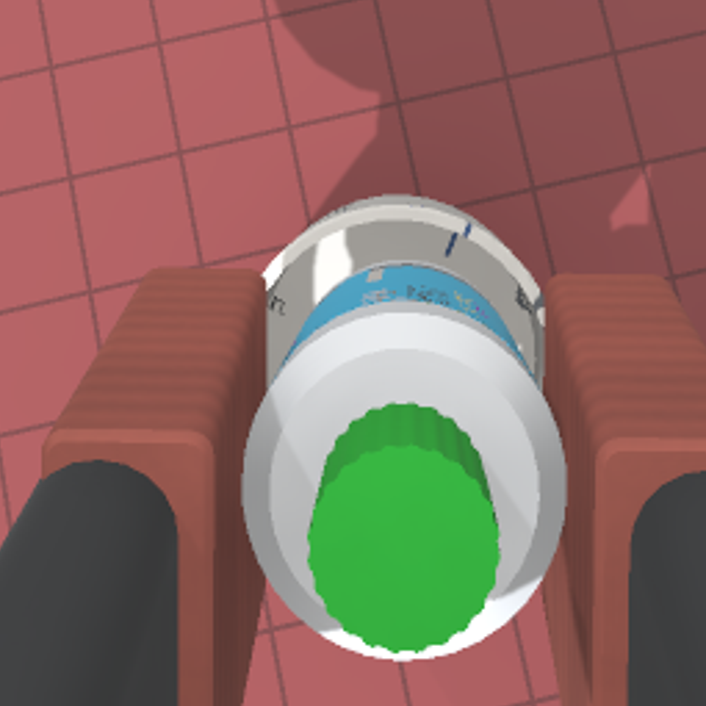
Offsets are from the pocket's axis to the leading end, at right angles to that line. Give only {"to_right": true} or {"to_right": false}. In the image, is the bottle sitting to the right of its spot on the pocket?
{"to_right": true}
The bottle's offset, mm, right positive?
0.8 mm
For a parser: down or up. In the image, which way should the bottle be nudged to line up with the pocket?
down
